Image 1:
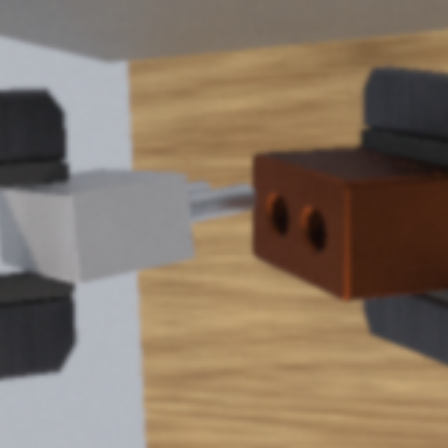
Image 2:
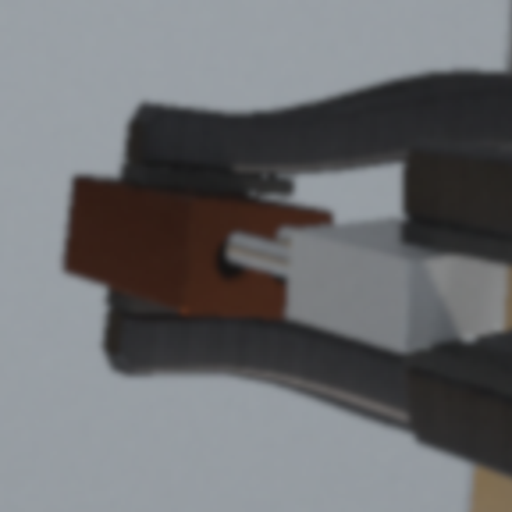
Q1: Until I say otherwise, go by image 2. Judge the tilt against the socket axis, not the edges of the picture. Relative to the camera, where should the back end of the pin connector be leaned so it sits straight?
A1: Toward the camera
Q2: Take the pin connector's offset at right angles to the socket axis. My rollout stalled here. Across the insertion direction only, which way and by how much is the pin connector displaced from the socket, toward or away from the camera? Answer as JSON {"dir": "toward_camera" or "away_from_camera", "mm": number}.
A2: {"dir": "toward_camera", "mm": 5.5}
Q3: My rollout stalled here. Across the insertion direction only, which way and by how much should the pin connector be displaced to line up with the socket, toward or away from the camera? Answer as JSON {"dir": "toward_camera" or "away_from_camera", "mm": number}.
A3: {"dir": "away_from_camera", "mm": 5.5}
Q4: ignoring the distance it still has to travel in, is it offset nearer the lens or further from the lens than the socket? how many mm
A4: nearer the lens, 5.5 mm
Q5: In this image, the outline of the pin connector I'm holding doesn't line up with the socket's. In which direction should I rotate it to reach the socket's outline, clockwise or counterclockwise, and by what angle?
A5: Clockwise, 7°.
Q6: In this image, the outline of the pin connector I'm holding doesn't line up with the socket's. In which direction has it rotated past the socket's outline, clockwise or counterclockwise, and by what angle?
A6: Counterclockwise, 7°.
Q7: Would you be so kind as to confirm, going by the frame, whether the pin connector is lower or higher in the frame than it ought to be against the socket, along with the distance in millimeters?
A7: Higher, 1.9 mm
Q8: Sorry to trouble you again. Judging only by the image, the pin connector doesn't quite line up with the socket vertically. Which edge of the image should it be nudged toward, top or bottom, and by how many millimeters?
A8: Bottom, 1.9 mm
